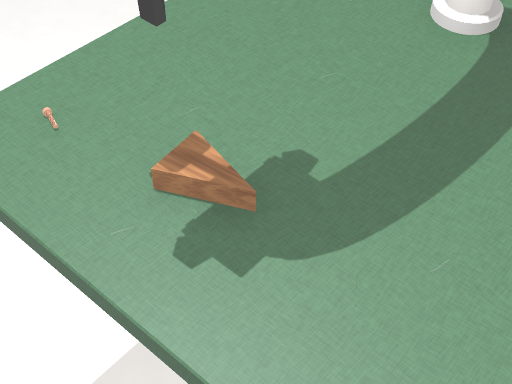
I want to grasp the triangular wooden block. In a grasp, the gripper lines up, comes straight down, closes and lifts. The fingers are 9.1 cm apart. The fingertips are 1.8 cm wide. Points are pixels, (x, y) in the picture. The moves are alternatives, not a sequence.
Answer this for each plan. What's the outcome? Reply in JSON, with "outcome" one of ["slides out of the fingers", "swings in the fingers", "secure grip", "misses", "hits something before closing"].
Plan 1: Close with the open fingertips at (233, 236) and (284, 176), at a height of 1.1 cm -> {"outcome": "secure grip"}
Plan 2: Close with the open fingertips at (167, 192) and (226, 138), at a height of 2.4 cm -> {"outcome": "secure grip"}
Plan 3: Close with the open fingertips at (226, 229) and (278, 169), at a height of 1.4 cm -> {"outcome": "secure grip"}
